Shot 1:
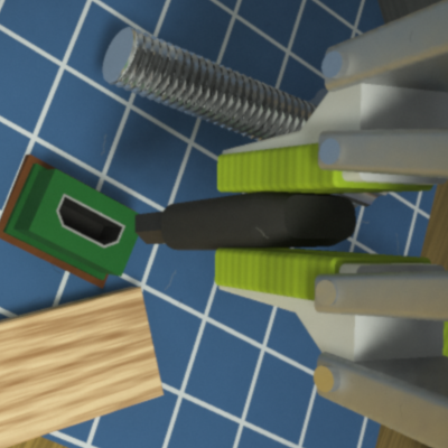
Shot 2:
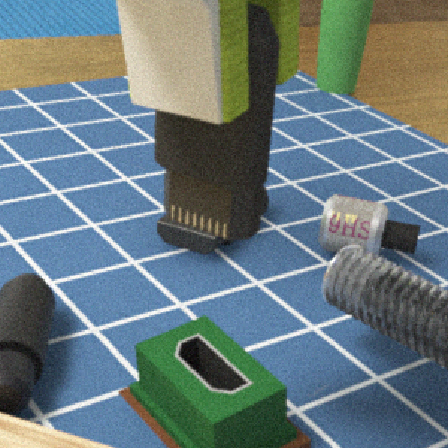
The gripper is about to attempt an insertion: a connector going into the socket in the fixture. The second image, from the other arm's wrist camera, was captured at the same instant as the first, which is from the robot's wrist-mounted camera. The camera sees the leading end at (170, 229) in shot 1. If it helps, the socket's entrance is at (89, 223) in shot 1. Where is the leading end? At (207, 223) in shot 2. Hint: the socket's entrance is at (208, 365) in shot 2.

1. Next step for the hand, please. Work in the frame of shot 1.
Tilt the connector's back end 4.6° toward the bottom of the picture and 3.2° to the near side, pivoting on its leading end. Turn it 24.1° clockwise, as seen from its back end. Shift the connector 0.9 mm toward the top of the picture and 2.3 mm to the near side. Then push it straight in.
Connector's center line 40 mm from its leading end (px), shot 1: (285, 220)
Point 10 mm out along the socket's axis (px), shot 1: (103, 224)
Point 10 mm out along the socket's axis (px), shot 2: (207, 334)
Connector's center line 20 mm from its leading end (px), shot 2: (211, 141)
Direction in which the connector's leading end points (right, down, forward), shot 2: [-0.09, 0.84, 0.54]
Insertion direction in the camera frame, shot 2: [0.00, 0.82, 0.57]
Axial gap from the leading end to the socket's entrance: 43.2 mm
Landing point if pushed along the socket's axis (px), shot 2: (214, 370)
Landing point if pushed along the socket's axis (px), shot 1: (95, 226)
